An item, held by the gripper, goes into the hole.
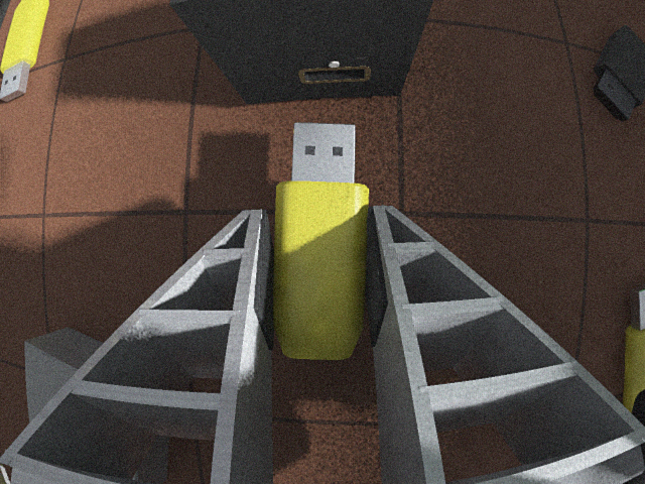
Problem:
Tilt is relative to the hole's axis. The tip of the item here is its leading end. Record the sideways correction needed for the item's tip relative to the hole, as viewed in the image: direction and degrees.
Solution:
Left, 4°

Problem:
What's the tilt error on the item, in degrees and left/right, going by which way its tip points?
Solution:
4° right

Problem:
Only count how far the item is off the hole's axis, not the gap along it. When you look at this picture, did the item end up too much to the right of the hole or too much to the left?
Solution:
left
